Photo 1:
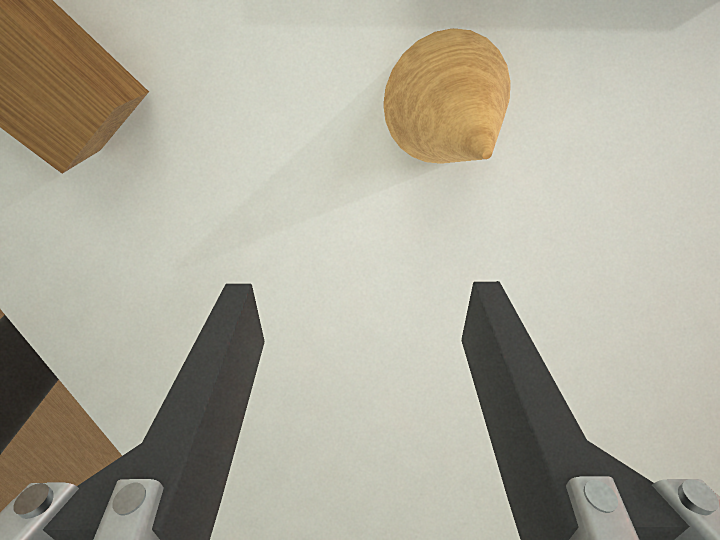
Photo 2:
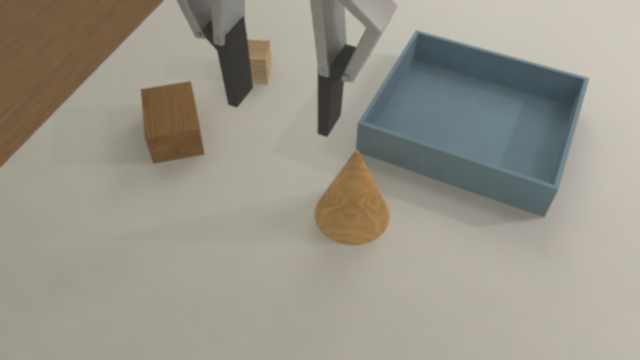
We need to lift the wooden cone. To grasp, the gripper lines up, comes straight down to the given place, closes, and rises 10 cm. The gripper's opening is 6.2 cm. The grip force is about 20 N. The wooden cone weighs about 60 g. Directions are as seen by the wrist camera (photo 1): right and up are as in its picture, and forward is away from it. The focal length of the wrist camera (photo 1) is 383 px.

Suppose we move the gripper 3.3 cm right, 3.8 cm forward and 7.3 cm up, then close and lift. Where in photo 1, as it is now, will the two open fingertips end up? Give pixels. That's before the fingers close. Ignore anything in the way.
[367, 119] and [523, 118]

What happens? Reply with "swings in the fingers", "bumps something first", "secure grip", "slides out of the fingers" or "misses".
secure grip
